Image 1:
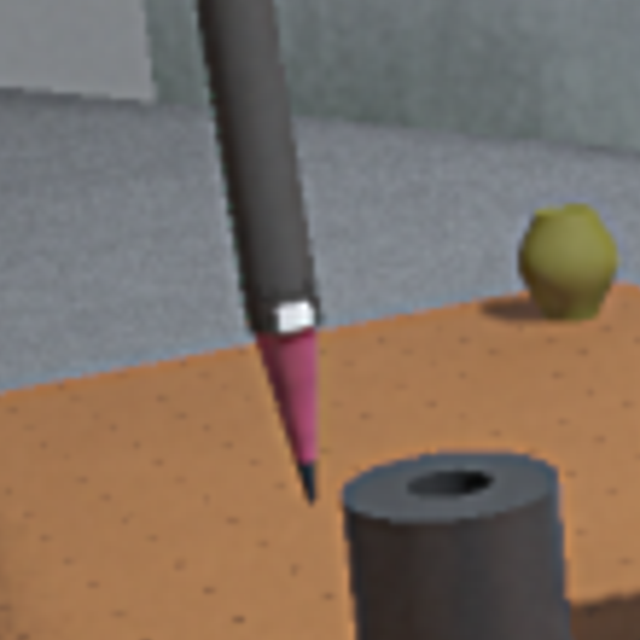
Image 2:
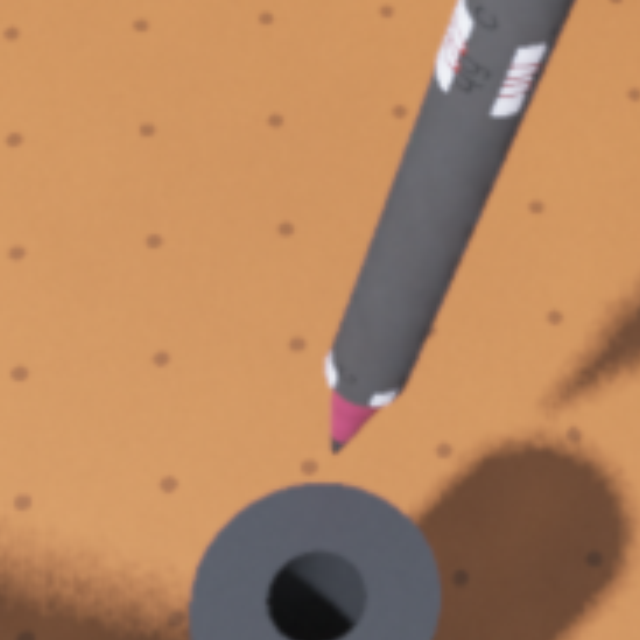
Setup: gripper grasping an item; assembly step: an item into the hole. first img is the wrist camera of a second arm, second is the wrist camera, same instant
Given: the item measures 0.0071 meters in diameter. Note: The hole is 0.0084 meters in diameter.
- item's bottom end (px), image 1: (311, 503)
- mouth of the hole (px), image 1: (449, 483)
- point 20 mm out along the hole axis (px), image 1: (431, 280)
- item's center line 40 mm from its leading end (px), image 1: (246, 80)
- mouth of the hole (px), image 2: (316, 598)
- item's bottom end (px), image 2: (335, 450)
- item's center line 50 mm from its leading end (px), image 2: (447, 172)
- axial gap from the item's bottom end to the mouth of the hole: 0 mm
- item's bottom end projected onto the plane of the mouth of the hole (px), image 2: (335, 451)
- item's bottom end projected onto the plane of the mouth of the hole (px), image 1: (312, 505)

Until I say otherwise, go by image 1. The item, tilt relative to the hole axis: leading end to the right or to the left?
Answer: right

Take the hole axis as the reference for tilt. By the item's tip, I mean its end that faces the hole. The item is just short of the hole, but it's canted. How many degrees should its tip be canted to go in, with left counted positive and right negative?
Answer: +3°

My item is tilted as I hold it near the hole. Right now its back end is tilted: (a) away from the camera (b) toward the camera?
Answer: a

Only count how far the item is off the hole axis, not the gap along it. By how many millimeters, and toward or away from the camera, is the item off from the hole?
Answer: 2 mm toward the camera.

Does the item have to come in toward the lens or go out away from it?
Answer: out

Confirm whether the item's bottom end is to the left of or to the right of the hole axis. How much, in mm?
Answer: left, 13 mm

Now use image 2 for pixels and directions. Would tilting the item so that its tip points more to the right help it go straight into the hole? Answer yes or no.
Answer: yes
